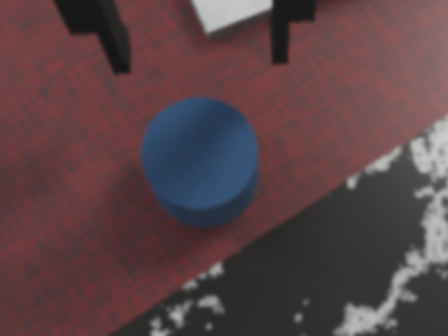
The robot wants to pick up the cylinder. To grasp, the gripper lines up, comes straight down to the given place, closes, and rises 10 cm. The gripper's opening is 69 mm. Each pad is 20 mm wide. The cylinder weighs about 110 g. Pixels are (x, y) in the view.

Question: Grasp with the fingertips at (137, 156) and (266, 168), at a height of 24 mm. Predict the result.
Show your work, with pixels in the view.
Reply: Way in: clear.
The fingers overlap it by 18 mm from their tips.
Width at the pads: 59 mm
Once gripped, the pads press on it head-on.
Weight: about 110 g
Center of mass: (202, 163), 0 mm horizontally from the middle of where it's gripped
The pads can hold that.
Answer: It's held firmly, and lifts cleanly.
